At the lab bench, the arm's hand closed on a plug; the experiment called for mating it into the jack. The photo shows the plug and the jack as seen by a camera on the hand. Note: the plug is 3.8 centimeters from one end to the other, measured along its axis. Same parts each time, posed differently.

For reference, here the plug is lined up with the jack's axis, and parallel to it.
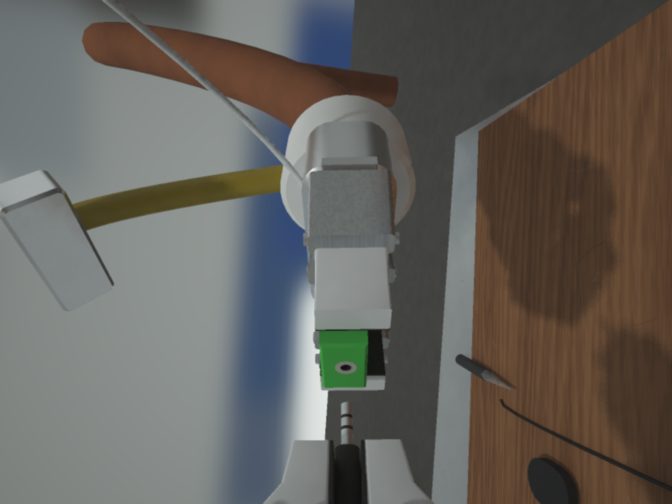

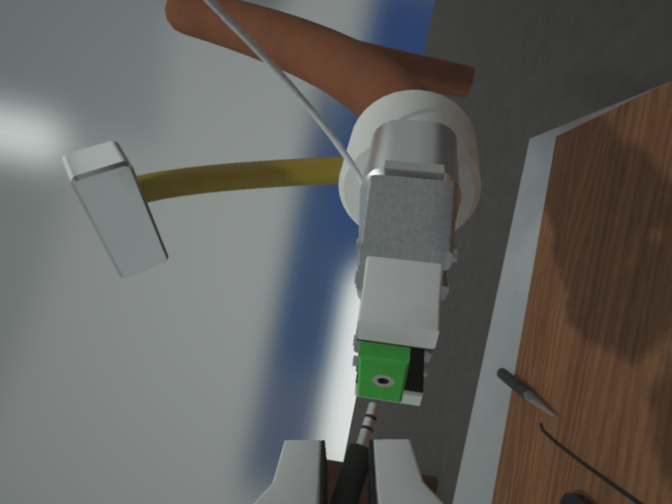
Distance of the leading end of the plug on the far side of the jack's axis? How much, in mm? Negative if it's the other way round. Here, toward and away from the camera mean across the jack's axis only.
-1
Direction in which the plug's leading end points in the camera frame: [0.34, -0.69, 0.64]

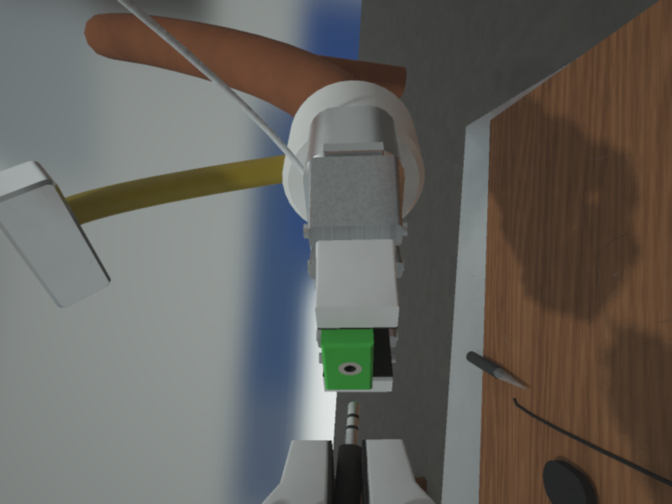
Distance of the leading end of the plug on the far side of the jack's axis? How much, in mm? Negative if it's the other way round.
8
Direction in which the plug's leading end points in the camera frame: [0.10, -0.67, 0.73]
